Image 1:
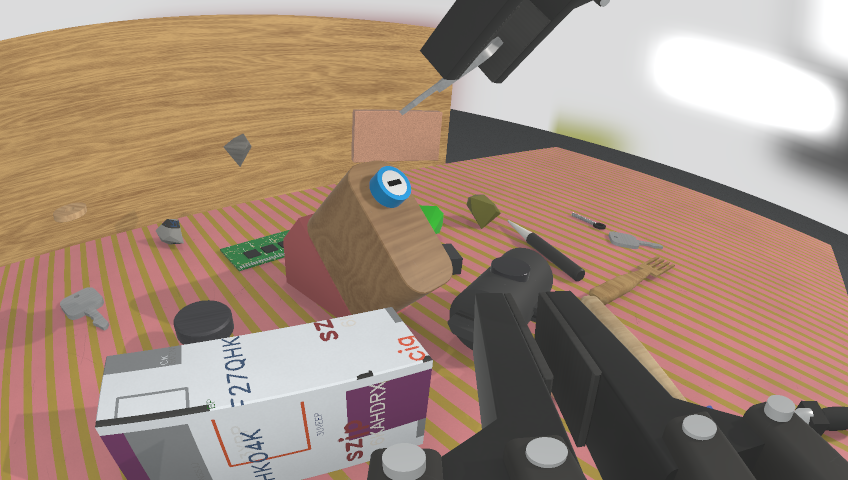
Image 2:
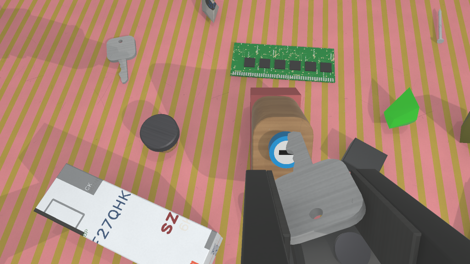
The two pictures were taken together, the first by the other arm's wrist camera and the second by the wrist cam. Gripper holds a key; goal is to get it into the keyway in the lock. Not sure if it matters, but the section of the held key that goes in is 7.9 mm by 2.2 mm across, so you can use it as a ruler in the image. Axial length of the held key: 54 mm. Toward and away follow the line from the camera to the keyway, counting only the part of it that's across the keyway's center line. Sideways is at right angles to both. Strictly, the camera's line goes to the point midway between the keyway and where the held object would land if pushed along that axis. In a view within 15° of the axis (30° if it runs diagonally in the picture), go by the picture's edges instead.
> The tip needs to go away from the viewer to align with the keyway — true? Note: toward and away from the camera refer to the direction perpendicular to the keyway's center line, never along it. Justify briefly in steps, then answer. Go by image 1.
Image 1: tip at (401, 112), keyway at (394, 182)
Image 2: tip at (291, 134), keyway at (286, 152)
Let g be the gap along the axis, d the offset away from image 1's camera, and s the offset to the right in image 1
s ≈ -19.6 mm
In image 1 it looks 24.1 mm out along the axis: 0.75 g + 0.66 d + 0.04 s = 24.1
In image 2 it looks 4.1 mm across the axis (right is positive): 0.99 d + 0.12 s = 4.1
Solving: g = 27.4 mm, d = 6.5 mm
So: No

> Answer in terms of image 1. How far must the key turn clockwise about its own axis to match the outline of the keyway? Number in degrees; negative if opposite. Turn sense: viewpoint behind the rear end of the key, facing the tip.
26

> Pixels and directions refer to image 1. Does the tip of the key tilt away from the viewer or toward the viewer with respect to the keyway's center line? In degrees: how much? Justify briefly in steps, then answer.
Tip at (401, 112)
50 mm back along its center line: (487, 50)
If it were straight, that would be at (474, 33)
The difference has a component of 1.8 px toward the viewer
At about 0.9 px/mm, that's 1.8 / 0.9 = 2.0 mm
Its rear end leans asin(2.0 / 50) = 2° that way, so its tip points away from the viewer
So: 2 degrees away

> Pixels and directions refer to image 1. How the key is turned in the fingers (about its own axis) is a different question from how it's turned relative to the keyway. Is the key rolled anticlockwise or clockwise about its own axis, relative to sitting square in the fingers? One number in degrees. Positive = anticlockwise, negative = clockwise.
26

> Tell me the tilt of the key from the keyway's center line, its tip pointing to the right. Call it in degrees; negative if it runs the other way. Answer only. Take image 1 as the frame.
-9

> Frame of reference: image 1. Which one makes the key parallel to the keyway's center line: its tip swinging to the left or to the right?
Right

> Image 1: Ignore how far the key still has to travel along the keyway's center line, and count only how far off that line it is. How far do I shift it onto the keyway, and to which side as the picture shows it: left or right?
19.6 mm to the right

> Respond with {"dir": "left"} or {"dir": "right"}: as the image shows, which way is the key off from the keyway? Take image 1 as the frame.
{"dir": "left"}
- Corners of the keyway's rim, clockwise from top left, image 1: (386, 181), (399, 178), (402, 183), (389, 186)
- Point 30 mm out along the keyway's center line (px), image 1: (432, 146)
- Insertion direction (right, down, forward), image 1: [-0.58, 0.43, 0.69]
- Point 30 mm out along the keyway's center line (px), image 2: (294, 179)
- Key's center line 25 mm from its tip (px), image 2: (302, 168)
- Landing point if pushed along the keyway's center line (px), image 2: (284, 116)
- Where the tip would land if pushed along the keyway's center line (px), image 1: (370, 148)
